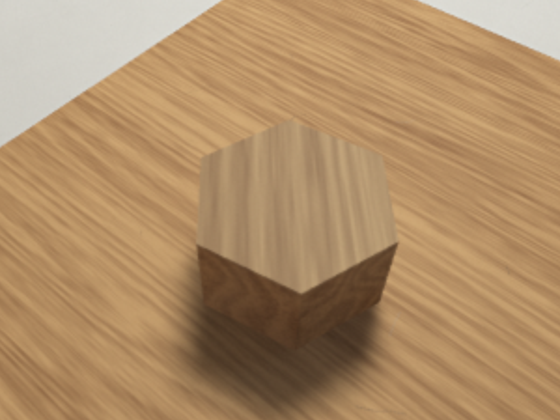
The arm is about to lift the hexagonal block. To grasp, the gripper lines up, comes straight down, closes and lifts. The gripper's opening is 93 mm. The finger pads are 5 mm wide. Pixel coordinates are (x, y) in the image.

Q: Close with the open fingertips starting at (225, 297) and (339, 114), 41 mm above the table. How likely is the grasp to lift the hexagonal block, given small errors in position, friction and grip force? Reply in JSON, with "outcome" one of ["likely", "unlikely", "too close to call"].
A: {"outcome": "too close to call"}
